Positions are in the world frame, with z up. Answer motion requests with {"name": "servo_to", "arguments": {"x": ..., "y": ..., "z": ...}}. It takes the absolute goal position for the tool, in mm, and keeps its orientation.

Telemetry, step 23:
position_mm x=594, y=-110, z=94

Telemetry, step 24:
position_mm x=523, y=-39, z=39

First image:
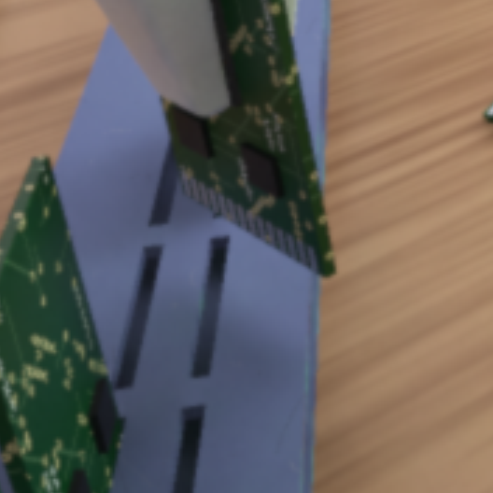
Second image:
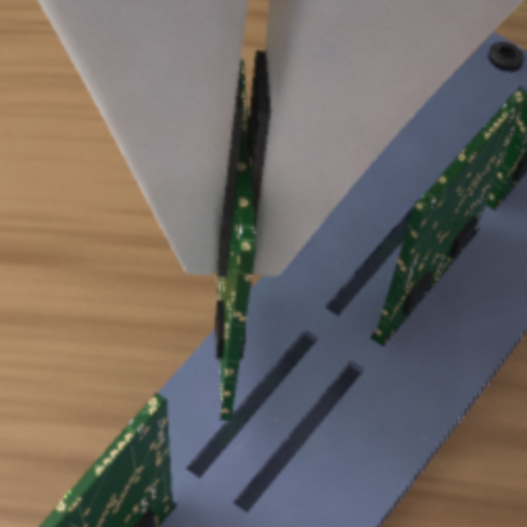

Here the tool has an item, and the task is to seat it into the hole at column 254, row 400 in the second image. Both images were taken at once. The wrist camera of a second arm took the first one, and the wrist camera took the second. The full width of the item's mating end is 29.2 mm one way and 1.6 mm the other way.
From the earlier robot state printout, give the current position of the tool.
x=523, y=-39, z=39
